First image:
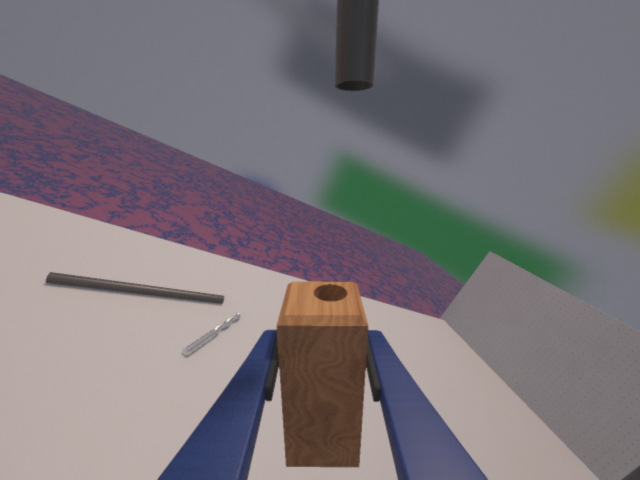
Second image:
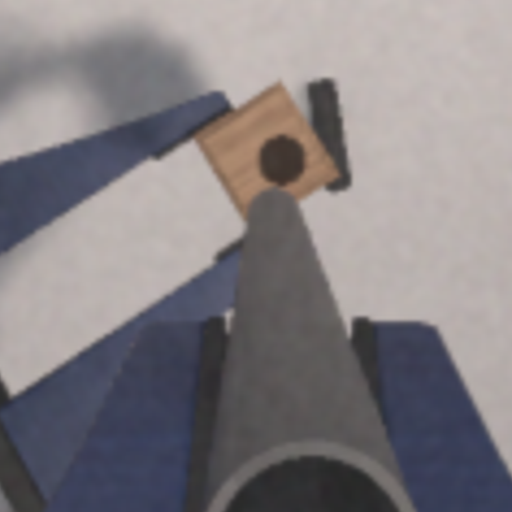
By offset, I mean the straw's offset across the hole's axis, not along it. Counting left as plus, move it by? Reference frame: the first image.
6.0 mm

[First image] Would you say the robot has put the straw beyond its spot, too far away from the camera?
No
